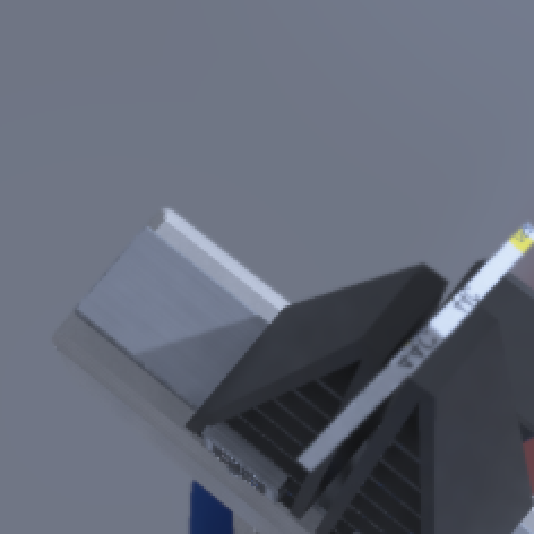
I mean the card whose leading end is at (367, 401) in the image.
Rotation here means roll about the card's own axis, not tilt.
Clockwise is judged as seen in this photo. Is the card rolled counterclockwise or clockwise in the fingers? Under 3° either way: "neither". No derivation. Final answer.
clockwise
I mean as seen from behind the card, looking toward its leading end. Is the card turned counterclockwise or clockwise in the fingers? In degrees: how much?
6° counterclockwise
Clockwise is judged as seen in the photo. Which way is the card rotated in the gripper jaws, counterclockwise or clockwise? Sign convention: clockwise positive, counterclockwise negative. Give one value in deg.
6
